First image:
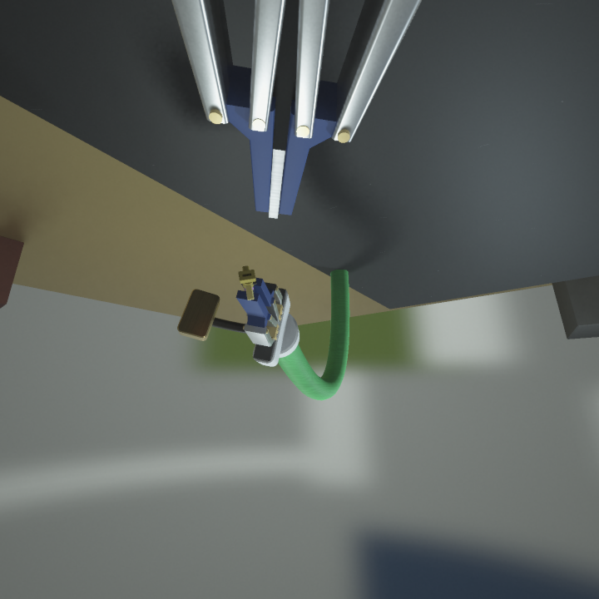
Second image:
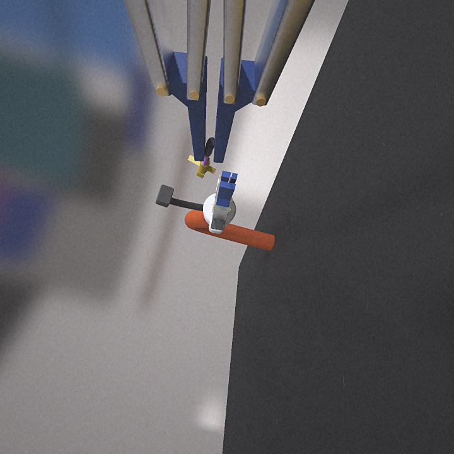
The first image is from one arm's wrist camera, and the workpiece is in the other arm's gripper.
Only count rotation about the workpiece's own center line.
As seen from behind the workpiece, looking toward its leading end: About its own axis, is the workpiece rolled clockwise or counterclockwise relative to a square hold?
clockwise

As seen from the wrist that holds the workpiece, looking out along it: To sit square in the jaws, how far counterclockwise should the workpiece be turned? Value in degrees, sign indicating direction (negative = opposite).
23
